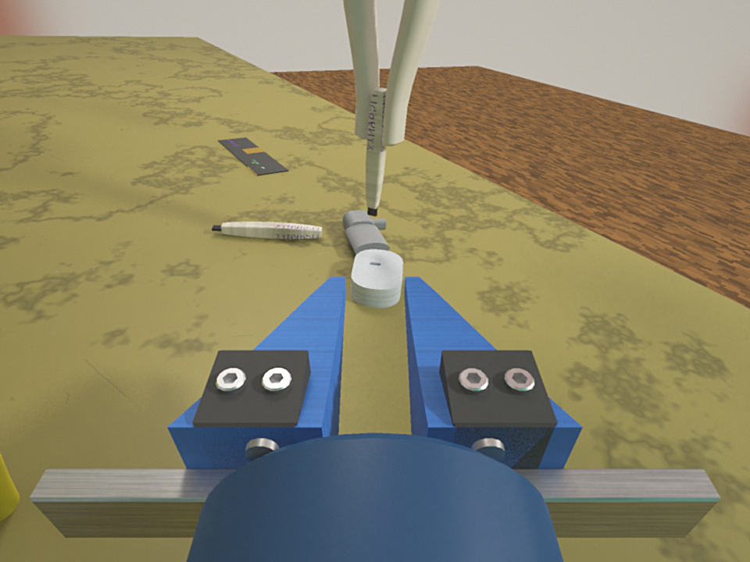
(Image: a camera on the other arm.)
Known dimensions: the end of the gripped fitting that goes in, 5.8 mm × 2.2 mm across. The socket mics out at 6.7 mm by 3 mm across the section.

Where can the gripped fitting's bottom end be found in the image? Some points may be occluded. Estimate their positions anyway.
[372, 214]

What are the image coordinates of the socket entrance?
[374, 263]

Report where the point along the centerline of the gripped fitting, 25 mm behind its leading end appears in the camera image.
[374, 174]

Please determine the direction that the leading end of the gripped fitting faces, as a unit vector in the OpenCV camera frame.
[-0.06, 0.78, 0.62]

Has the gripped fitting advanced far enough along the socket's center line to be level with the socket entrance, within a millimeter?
no

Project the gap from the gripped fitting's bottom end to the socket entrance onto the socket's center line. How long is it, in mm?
20.2 mm

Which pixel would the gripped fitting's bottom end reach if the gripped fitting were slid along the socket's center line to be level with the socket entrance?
[369, 246]

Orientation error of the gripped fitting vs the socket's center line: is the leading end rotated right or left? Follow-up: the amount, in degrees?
right, 1°

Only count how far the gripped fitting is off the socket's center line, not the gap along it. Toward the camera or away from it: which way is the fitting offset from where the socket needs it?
Away

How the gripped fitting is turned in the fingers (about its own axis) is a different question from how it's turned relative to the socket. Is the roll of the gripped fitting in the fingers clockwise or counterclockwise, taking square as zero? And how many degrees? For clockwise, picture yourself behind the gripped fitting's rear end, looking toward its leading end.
Hard to tell from this view: somewhere between 17° clockwise and 27° counterclockwise. I'd look again from closer, or from another side.

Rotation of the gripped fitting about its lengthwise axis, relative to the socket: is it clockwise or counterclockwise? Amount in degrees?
Unclear from this view: somewhere between 37° clockwise and 6° counterclockwise. A closer look or another angle would help.

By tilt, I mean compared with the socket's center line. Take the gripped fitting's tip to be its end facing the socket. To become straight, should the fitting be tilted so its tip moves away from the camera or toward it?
It should be tilted so its tip moves toward the camera.

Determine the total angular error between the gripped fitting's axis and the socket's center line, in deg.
5°
